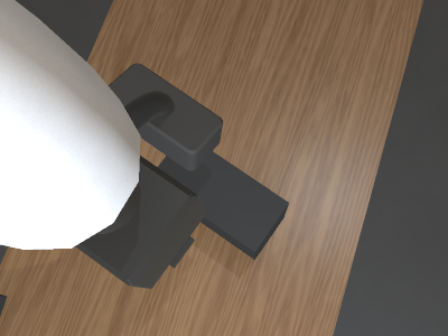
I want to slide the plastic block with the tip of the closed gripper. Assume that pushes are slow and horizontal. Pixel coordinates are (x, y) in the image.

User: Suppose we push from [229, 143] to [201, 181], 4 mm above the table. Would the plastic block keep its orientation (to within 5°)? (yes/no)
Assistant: no
